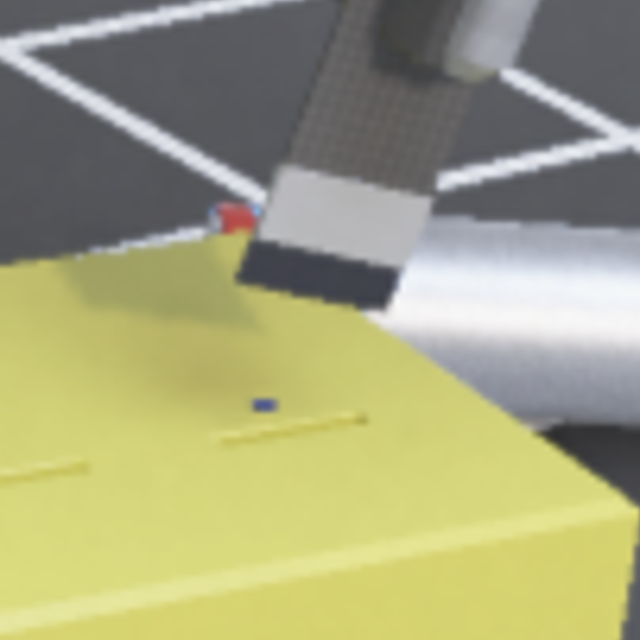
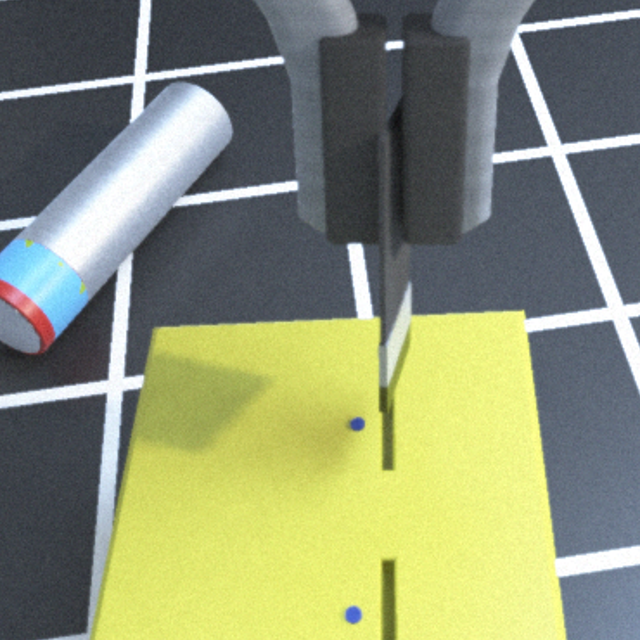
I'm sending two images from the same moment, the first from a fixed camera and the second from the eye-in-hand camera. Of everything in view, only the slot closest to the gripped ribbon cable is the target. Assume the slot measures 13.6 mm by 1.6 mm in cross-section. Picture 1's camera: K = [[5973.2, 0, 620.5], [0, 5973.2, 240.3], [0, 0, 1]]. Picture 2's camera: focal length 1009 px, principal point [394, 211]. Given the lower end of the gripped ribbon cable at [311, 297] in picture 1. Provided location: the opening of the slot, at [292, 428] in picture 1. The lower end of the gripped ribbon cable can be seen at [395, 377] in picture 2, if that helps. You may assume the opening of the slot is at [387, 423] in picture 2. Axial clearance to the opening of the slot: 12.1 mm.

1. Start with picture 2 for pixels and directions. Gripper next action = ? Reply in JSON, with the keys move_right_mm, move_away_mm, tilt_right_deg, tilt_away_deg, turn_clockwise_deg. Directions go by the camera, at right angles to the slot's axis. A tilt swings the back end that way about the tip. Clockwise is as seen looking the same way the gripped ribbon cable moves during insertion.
{"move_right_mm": -1.7, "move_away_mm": 1.4, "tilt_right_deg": -5, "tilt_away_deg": -13, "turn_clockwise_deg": -13}
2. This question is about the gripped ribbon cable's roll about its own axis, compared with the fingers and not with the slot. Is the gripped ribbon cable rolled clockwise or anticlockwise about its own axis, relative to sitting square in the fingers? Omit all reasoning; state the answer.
clockwise
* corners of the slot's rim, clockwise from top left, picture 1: [212, 436], [358, 412], [370, 420], [224, 445]
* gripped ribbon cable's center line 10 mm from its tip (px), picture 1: [357, 180]
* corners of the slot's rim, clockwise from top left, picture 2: [381, 381], [392, 381], [393, 469], [380, 469]
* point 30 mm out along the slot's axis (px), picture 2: [369, 273]
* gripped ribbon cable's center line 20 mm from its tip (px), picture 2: [395, 241]
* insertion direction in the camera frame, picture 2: [0.06, 0.71, 0.70]
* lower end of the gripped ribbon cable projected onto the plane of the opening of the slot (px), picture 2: [400, 431]
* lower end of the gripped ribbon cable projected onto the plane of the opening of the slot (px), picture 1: [291, 440]
